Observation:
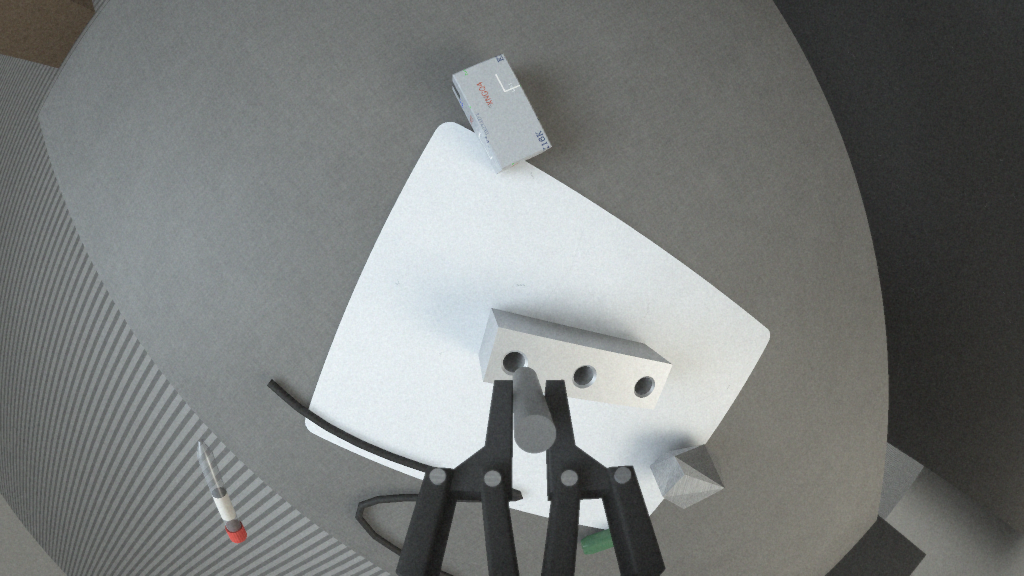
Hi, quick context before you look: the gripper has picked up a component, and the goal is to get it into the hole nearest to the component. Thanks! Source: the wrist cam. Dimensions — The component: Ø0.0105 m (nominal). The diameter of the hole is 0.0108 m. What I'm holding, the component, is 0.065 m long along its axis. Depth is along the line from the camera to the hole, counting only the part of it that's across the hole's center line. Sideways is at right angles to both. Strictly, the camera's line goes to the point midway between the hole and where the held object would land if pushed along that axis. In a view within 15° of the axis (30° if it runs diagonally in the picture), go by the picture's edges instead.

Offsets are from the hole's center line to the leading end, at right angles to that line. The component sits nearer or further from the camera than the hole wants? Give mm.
Nearer, 2.9 mm.

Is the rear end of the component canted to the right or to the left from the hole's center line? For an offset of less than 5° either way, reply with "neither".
neither

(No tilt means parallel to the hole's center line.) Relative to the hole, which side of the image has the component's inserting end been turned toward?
Right

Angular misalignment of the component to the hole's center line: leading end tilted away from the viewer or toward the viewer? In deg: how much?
Away, 15°

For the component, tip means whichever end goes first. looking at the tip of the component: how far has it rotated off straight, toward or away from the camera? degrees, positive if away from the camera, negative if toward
+15°

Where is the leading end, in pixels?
(524, 379)

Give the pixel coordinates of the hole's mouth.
(514, 363)

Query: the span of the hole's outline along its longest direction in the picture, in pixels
23 px

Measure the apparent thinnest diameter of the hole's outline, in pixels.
20 px

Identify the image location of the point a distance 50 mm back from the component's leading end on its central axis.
(531, 415)

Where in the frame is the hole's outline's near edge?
(510, 353)

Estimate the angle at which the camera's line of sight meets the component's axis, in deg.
13°

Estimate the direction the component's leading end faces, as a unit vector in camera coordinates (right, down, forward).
[-0.03, 0.00, 1.00]

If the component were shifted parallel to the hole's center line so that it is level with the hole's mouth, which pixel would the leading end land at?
(515, 356)

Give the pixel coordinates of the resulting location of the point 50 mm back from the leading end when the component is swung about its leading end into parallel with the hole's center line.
(554, 448)
